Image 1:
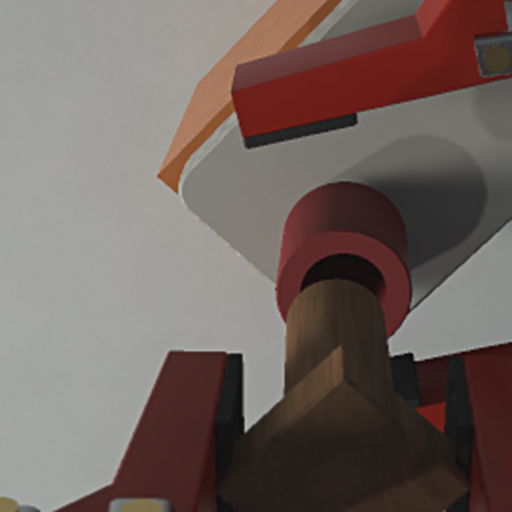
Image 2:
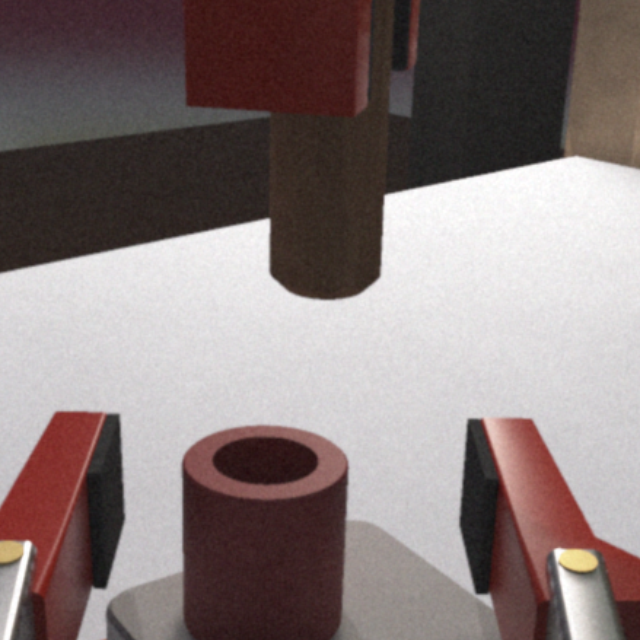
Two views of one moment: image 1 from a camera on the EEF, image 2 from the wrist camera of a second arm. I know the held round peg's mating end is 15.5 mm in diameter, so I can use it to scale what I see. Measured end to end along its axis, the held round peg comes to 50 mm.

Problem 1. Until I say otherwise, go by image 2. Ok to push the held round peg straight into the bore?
No. Shift the held round peg 7.8 mm left and 0.6 mm away from the camera. Then slide it straight in.
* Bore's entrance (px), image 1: (343, 293)
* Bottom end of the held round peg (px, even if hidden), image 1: (335, 318)
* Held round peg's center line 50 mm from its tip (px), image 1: (343, 490)
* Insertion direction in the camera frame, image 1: [0.00, -0.37, 0.93]
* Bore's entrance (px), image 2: (265, 459)
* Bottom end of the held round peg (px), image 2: (324, 285)
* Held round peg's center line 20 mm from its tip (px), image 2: (328, 143)
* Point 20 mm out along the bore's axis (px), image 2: (267, 332)
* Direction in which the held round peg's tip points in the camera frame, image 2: [-0.02, 0.93, 0.38]
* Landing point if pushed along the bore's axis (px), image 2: (318, 462)
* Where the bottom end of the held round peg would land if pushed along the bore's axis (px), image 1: (337, 253)
